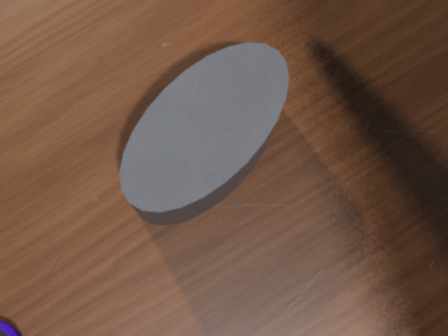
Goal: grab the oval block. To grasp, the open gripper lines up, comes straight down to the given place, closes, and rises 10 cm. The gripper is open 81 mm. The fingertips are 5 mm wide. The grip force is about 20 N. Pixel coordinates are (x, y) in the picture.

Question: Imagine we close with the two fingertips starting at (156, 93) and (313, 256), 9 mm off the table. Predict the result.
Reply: It's held firmly, and lifts cleanly.
